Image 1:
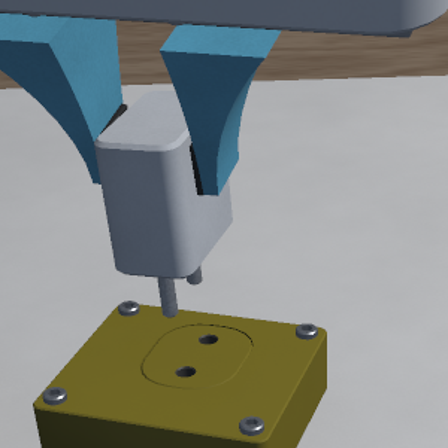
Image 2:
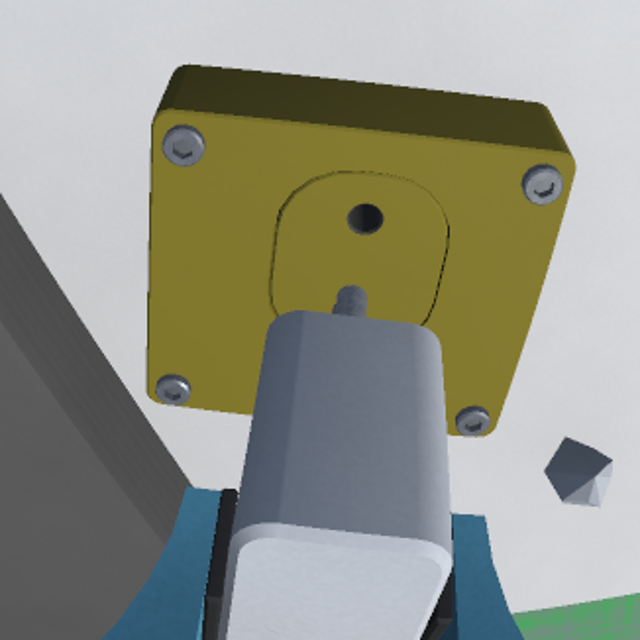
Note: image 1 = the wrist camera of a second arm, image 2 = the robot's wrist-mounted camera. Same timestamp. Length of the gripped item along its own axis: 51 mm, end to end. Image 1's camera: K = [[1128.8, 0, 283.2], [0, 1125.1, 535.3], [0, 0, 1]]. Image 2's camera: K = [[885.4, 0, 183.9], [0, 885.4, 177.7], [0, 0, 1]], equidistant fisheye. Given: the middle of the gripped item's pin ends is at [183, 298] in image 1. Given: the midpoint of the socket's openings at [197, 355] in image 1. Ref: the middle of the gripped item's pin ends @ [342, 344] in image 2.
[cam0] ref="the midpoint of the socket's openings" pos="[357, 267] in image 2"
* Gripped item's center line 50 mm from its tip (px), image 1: [159, 121]
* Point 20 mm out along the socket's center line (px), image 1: [191, 293]
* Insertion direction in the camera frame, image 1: [0.03, 0.77, 0.64]
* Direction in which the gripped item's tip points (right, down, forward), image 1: [0.06, 0.76, 0.65]
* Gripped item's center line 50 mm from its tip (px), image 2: [320, 629]
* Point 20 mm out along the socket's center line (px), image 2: [358, 342]
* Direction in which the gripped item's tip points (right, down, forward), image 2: [0.18, -0.50, 0.85]
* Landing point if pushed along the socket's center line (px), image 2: [343, 272]
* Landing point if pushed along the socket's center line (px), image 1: [188, 356]

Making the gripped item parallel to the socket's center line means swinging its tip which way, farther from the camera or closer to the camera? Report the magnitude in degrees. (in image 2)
Farther, 1°

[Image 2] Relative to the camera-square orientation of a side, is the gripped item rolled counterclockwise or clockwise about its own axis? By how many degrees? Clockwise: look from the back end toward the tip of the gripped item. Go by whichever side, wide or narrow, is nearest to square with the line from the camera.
Clockwise, 6°

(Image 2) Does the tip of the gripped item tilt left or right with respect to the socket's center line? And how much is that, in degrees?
Right, 2°
